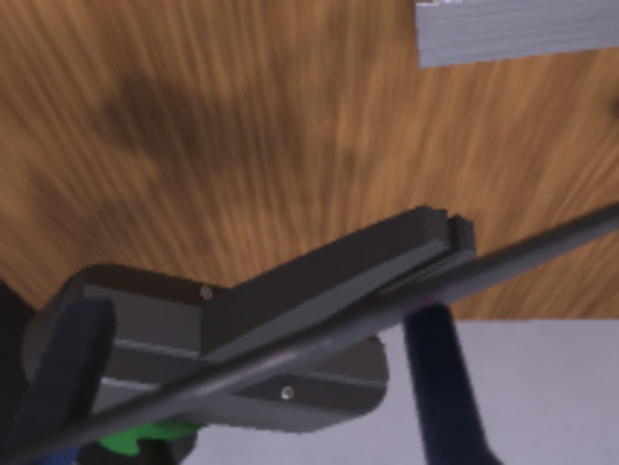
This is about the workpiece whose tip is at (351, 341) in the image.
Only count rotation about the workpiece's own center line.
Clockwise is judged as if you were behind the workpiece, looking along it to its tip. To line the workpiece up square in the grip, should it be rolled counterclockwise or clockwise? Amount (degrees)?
22° clockwise

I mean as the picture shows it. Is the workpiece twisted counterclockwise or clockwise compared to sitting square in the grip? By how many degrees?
22° counterclockwise

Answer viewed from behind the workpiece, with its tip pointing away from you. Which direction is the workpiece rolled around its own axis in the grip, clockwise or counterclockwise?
counterclockwise

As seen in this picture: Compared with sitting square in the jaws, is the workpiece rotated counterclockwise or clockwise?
counterclockwise
